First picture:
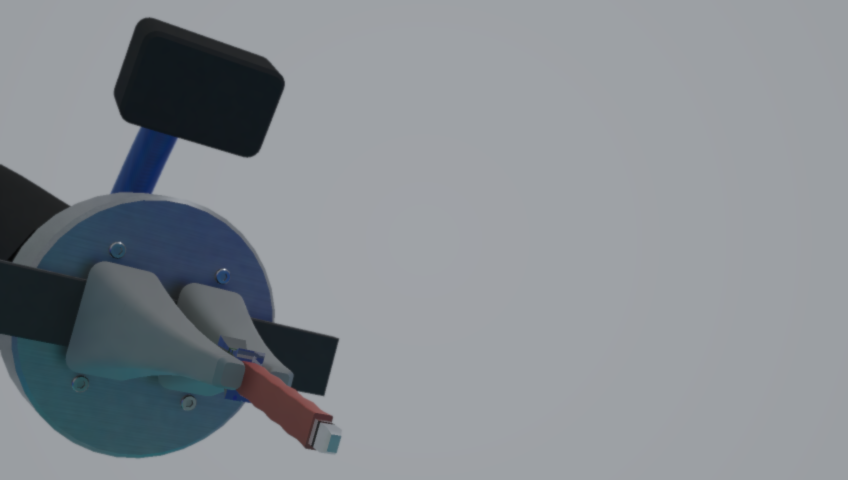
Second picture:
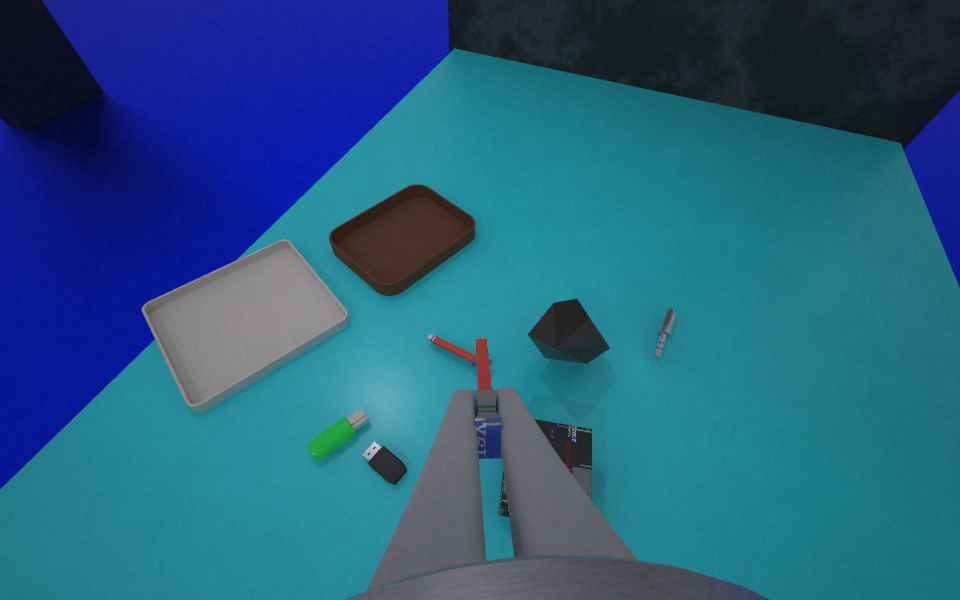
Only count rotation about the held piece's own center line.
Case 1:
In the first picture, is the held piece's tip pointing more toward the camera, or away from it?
Toward
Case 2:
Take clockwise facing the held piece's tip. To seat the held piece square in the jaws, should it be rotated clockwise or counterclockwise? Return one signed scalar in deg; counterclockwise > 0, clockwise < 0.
-0.7
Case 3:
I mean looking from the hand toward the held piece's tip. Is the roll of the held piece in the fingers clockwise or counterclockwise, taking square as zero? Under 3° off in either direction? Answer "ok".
ok
